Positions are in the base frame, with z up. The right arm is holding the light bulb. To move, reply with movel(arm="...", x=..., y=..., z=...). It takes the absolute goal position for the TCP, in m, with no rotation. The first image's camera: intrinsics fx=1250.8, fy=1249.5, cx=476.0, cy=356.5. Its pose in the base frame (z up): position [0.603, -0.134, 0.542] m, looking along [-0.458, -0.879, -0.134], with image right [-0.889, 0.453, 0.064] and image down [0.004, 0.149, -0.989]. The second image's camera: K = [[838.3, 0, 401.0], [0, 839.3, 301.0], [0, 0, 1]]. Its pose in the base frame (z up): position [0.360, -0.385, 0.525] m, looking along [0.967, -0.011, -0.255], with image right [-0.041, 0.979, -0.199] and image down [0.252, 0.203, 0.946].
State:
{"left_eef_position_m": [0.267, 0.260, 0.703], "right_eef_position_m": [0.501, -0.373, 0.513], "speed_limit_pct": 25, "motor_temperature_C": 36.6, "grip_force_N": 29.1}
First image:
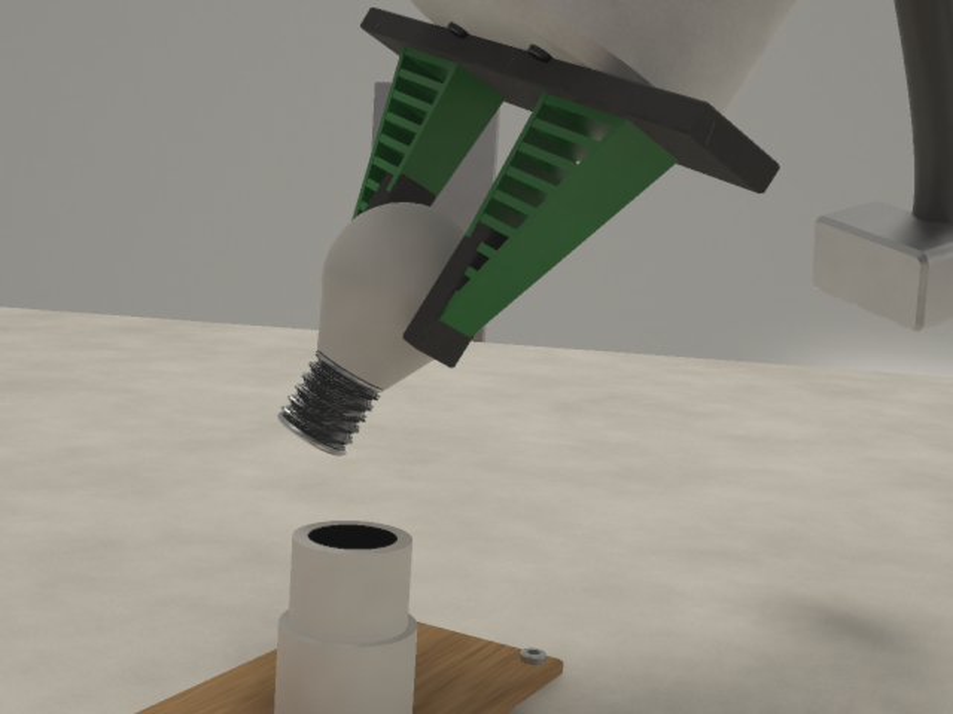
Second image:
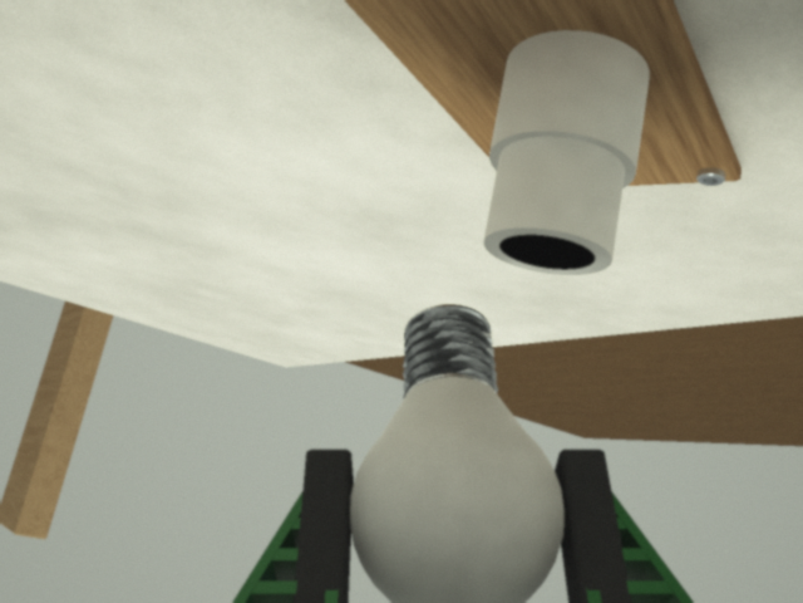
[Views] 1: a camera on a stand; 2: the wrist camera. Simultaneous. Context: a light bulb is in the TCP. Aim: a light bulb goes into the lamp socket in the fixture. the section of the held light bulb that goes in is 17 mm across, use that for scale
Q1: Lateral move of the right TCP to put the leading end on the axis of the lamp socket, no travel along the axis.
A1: movel(arm="right", x=0.496, y=-0.358, z=0.513)
